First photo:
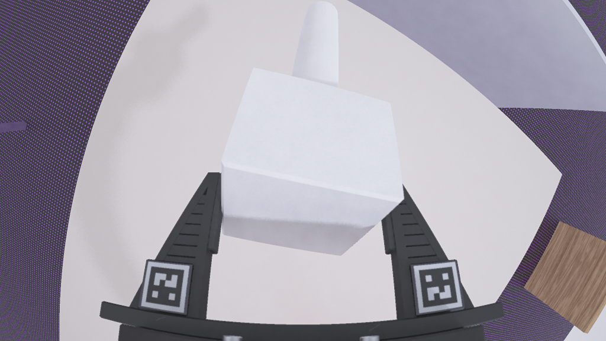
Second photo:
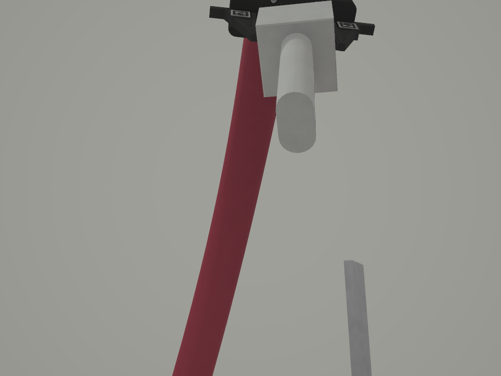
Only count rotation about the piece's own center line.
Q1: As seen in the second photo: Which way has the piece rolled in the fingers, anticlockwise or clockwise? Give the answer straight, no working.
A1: Anticlockwise
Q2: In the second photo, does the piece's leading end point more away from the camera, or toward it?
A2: Toward
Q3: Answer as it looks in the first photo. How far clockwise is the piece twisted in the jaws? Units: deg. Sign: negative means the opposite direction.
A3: 14
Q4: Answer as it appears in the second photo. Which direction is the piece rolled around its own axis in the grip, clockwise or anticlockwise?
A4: Anticlockwise
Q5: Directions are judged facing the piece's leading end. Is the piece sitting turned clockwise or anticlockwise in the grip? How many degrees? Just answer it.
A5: 14° anticlockwise
